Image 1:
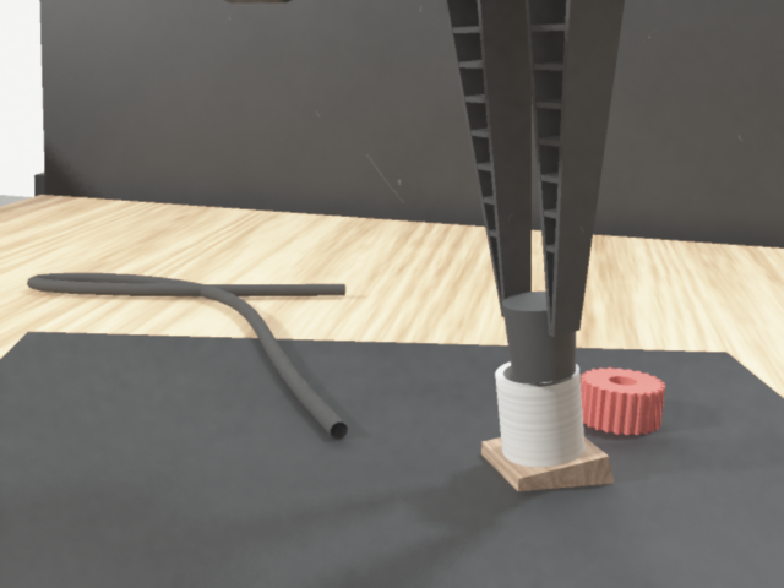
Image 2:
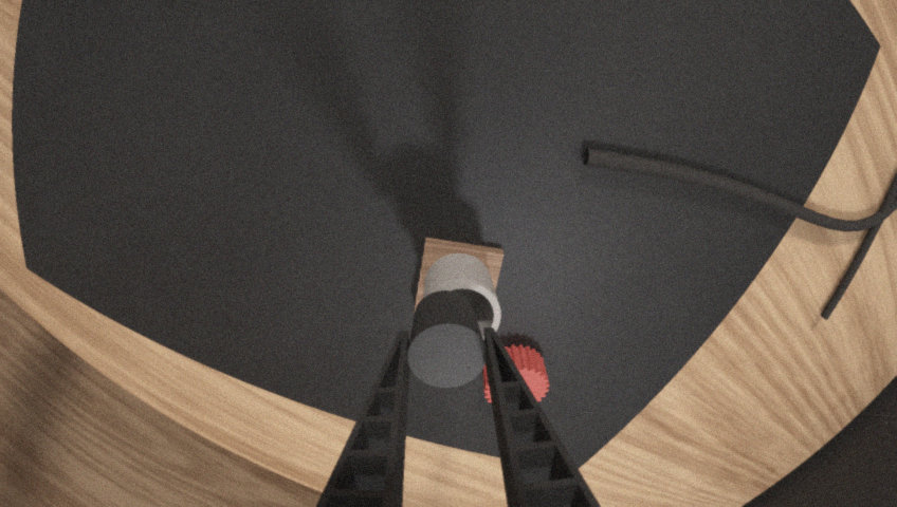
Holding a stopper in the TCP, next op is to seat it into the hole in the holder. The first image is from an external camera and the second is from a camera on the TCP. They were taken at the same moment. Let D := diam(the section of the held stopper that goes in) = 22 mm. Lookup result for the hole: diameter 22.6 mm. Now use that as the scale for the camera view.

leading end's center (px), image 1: (543, 371)
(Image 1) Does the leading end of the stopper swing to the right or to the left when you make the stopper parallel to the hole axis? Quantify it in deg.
0 degrees
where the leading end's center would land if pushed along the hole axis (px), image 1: (544, 377)
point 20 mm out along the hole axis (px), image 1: (532, 313)
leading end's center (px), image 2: (444, 317)
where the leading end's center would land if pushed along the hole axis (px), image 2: (443, 314)
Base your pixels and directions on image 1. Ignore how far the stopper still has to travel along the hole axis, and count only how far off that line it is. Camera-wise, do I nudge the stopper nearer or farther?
farther
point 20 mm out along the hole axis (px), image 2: (465, 348)
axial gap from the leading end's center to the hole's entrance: 2.1 mm
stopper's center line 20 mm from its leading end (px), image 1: (539, 312)
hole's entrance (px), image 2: (461, 317)
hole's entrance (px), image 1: (537, 371)
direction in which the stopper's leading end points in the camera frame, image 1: [0.10, 0.96, 0.25]
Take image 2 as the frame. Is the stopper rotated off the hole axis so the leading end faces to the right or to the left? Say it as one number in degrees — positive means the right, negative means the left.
-1
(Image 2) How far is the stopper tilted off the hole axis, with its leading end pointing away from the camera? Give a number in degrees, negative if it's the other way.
-1
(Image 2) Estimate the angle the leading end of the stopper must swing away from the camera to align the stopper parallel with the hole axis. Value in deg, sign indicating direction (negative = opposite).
+1
